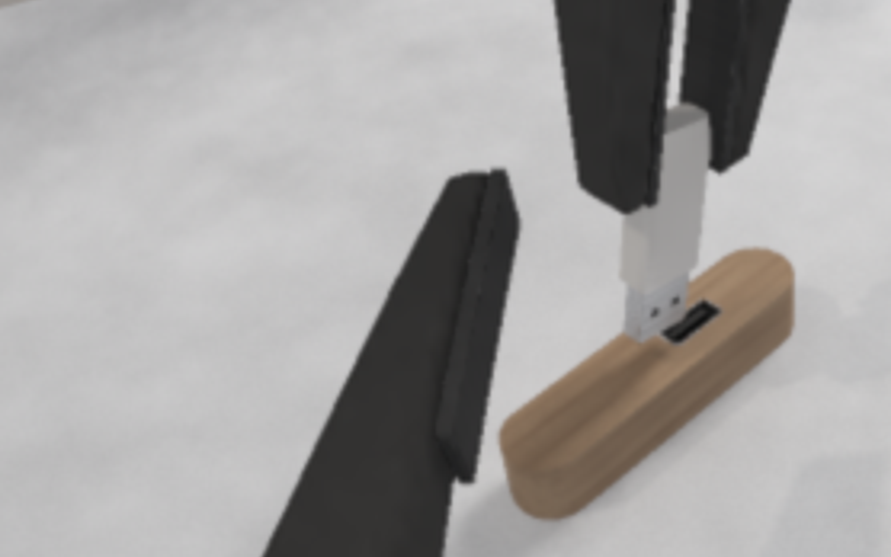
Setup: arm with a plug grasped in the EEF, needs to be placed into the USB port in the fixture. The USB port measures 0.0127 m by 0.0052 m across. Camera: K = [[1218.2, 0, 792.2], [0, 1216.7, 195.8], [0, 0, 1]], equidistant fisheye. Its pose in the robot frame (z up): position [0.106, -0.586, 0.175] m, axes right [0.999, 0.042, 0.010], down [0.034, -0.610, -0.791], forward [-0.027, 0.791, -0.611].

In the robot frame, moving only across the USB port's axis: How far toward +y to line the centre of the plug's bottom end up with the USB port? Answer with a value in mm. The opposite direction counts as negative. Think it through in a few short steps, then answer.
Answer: Move to the right ≈ 6.9 mm, along [0.99, 0.17, 0.00]
Move away from the viewer ≈ 6.8 mm, along [-0.17, 0.99, 0.00]
y: 6.9 × 0.17 + 6.8 × 0.99 = 7.9 mm
Answer: 7.9
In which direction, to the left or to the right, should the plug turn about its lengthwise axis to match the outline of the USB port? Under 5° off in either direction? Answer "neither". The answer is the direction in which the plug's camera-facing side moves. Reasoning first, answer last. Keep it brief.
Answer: Across its leading end, its midline runs from x=645, y=320 to x=663, y=331
Matched to the USB port, that would run from x=645, y=320 to x=663, y=331
So it's rolled about 0°
Answer: neither
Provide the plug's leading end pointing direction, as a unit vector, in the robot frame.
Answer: [-0.11, -0.13, -0.98]
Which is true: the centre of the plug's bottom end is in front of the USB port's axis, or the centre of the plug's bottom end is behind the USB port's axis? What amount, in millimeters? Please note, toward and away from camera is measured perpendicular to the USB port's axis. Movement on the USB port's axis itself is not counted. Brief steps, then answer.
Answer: Leading end at x=654, y=326, USB port at x=690, y=322
Gap along the axis ≈ 6.2 mm
Pushed straight in, it lands at x=656, y=349
Its miss has a component of 25.1 px toward the viewer
Scale that way ≈ 3.67 px/mm
Offset = 25.1 / 3.67 = 6.8 mm
Answer: in front, 6.8 mm
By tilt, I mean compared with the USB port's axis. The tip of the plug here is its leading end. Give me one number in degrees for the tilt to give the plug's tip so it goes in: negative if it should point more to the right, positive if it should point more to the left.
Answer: -8°
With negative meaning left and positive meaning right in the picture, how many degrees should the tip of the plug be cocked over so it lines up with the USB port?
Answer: 8°
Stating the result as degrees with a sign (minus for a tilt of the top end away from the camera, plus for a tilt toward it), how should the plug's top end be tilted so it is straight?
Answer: +7°
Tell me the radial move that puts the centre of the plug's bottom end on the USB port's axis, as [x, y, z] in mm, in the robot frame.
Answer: [5.6, 7.9, 0.0]
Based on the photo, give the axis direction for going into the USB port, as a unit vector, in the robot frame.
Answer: [0.00, 0.00, -1.00]
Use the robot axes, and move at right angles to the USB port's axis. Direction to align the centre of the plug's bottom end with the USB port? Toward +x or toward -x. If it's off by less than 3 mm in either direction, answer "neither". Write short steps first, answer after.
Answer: Move to the right ≈ 6.9 mm, along [0.99, 0.17, 0.00]
Move away from the viewer ≈ 6.8 mm, along [-0.17, 0.99, 0.00]
x: 6.9 × 0.99 + 6.8 × -0.17 = 5.7 mm
Answer: +x
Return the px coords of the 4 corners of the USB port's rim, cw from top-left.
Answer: x=657, y=333, x=703, y=299, x=723, y=310, x=677, y=346
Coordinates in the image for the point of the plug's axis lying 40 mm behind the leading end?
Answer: x=670, y=133
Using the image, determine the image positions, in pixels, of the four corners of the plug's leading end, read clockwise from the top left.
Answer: x=622, y=333, x=668, y=308, x=685, y=318, x=640, y=344
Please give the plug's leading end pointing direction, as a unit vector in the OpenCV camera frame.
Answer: [-0.13, 0.86, 0.50]
